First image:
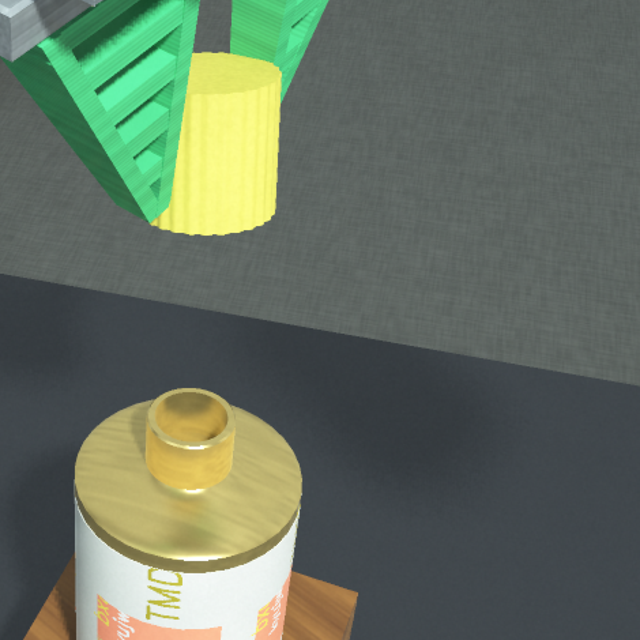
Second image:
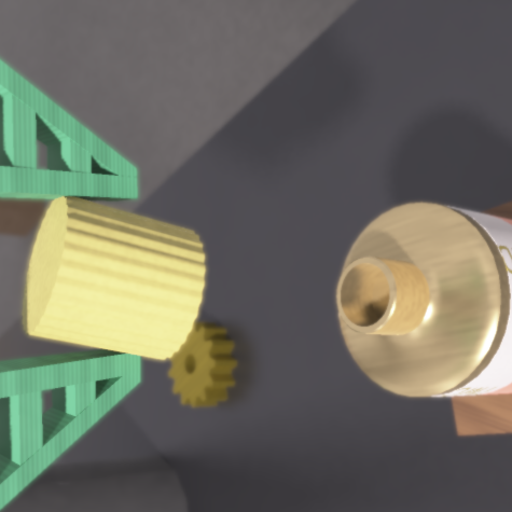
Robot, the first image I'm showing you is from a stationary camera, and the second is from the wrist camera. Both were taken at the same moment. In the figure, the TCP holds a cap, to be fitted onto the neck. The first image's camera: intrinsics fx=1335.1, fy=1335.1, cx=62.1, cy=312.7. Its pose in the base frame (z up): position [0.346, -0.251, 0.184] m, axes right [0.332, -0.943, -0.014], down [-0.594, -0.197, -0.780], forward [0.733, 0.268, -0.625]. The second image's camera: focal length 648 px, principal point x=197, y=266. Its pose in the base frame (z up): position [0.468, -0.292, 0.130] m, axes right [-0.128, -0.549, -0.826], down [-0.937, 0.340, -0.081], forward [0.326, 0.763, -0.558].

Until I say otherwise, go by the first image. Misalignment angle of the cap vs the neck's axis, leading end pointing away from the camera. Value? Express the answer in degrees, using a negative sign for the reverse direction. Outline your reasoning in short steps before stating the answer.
If it were straight, the cap would be seen about 56° from end-on
It's seen about 68° from end-on
Its tail end leans 68 - 56 = 12° away from the camera, so its leading end points toward the camera
Final answer: -12
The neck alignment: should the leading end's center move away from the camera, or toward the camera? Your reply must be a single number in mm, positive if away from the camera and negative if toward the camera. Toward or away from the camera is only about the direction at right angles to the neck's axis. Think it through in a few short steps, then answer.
The first image: leading end at x=205, y=207, neck at x=191, y=416
The second image: leading end at x=173, y=293, neck at x=364, y=294
Let g be the gap along the axis, d the offset away from the first image's camera, and s the offset to the right in the first image
s ≈ 0.1 mm
In the first image it looks 28.7 mm out along the axis: 0.73 g + 0.68 d = 28.7
In the second image it looks 2.1 mm across the axis (down is positive): -0.83 d - 0.56 s = 2.1
Solving: g = 41.7 mm, d = -2.6 mm
Final answer: 2.6
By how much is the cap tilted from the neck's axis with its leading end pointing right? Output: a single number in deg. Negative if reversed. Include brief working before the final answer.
Leading end at x=205, y=207
10 mm back along its center line: x=206, y=138
If it were straight, that would be at x=209, y=145
The difference has a component of 3.0 px left
At about 7.54 px/mm, that's 3.0 / 7.54 = 0.4 mm
Its tail end leans asin(0.4 / 10) = 2° that way, so its leading end points right
Final answer: 2
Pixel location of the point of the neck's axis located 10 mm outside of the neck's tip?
x=194, y=368
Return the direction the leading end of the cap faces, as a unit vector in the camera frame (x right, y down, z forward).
[0.03, 0.89, 0.45]
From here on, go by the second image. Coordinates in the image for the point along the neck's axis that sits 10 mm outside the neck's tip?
x=324, y=291
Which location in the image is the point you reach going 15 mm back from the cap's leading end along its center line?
x=73, y=270
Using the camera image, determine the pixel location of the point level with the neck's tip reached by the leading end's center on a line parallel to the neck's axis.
x=370, y=307
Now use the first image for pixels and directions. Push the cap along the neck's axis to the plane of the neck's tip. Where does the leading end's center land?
x=191, y=428
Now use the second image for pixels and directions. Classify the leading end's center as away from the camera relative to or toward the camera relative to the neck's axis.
toward
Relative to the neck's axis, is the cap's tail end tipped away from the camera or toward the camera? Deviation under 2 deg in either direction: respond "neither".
away
